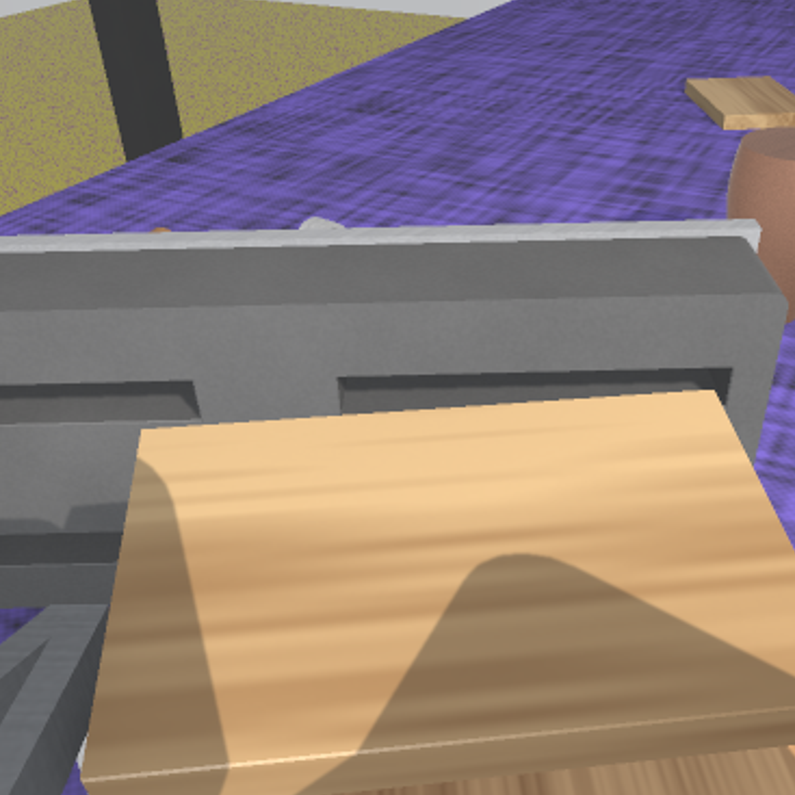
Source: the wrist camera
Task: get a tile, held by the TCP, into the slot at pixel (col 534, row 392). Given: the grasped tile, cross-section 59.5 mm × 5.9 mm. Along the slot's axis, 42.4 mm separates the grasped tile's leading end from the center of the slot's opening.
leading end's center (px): (436, 429)
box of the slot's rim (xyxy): [336, 368, 732, 416]
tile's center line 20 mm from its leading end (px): (458, 569)
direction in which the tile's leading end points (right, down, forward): [-0.12, -0.72, 0.68]

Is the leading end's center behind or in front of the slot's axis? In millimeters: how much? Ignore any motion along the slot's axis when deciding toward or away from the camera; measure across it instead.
22.0 mm in front

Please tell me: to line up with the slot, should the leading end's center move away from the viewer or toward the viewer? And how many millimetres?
22.0 mm away

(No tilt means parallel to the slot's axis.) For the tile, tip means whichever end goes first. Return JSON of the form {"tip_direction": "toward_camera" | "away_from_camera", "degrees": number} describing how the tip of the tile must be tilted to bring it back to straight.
{"tip_direction": "away_from_camera", "degrees": 8}

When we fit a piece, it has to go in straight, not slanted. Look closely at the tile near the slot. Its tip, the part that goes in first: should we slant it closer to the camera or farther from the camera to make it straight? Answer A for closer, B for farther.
B

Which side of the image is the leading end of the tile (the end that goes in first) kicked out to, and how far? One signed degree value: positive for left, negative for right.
5°

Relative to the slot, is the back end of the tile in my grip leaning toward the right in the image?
Yes

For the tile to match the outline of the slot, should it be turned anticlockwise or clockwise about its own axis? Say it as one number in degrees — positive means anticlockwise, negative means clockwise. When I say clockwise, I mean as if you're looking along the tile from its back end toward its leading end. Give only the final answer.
1

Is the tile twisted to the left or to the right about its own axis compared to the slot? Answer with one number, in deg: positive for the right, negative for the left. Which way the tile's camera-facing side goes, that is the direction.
1
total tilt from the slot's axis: 9°
